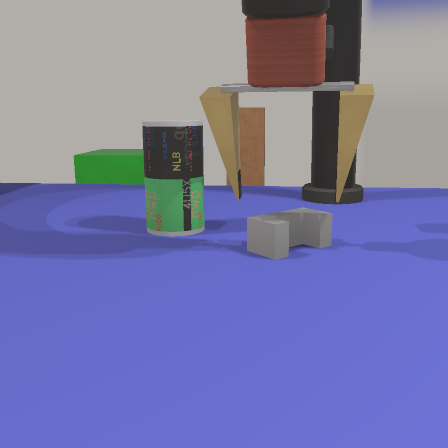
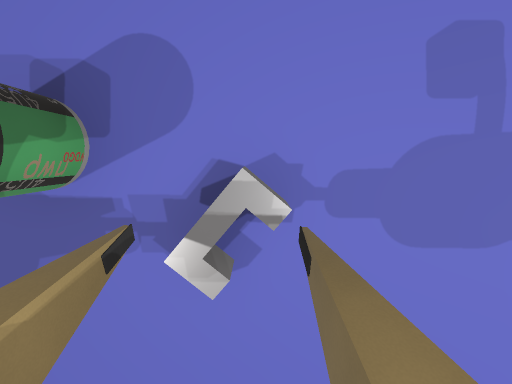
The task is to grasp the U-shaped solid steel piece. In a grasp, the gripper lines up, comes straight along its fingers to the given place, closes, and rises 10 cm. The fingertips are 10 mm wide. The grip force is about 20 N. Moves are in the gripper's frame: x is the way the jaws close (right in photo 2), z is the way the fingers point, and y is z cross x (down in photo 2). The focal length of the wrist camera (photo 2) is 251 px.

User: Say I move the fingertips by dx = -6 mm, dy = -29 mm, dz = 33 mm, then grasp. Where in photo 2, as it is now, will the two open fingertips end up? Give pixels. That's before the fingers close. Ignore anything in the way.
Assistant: [139, 165] and [284, 167]

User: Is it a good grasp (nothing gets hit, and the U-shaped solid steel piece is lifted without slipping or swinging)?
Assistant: No

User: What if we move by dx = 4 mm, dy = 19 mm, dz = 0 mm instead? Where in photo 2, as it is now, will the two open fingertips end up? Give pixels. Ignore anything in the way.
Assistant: [146, 259] and [304, 261]

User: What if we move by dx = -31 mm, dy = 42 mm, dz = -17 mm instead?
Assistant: [78, 312] and [243, 314]

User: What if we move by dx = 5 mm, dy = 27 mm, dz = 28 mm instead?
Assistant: [165, 244] and [296, 245]

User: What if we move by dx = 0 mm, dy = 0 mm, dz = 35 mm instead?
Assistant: [156, 204] and [291, 206]

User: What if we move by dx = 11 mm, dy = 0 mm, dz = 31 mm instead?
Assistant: [171, 207] and [308, 208]

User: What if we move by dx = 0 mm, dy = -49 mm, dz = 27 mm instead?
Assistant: [139, 135] and [298, 136]

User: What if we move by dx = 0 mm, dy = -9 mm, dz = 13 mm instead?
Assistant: [141, 207] and [296, 208]
